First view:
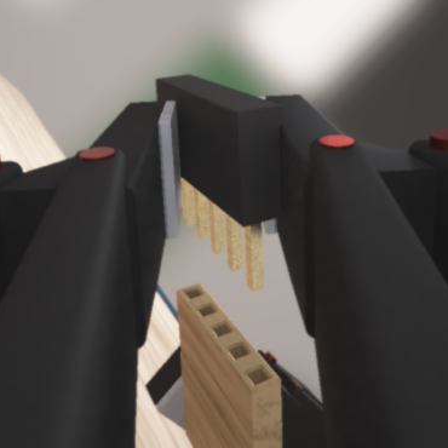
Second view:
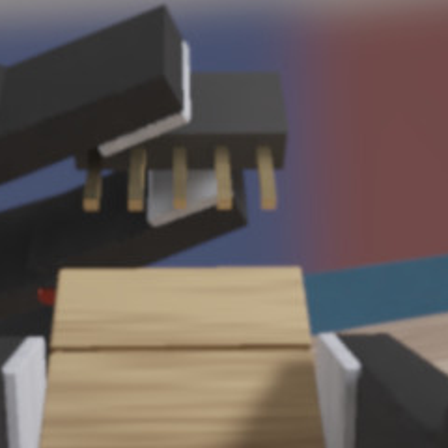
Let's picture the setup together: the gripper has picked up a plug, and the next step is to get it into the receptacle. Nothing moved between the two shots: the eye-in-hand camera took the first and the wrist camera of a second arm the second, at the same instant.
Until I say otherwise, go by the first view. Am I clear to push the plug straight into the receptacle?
Yes. It's lined up and straight, so push it straight in.
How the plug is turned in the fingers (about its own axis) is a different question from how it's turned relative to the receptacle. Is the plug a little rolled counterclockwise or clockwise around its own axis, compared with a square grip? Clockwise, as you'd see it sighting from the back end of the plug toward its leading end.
Counterclockwise
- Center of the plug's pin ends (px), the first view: x=218, y=250
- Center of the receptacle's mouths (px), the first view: x=221, y=328
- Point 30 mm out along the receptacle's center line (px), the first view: x=215, y=203
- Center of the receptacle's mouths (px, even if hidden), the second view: x=180, y=281
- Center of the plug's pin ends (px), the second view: x=179, y=204
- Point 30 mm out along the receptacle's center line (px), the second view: x=178, y=166
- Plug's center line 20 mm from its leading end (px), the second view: x=179, y=137
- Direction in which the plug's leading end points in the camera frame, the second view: [0.01, 0.76, -0.64]
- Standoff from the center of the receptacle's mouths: 18.9 mm
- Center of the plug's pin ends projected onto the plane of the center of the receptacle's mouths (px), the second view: x=180, y=280
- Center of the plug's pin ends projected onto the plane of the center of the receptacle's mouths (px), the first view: x=222, y=327
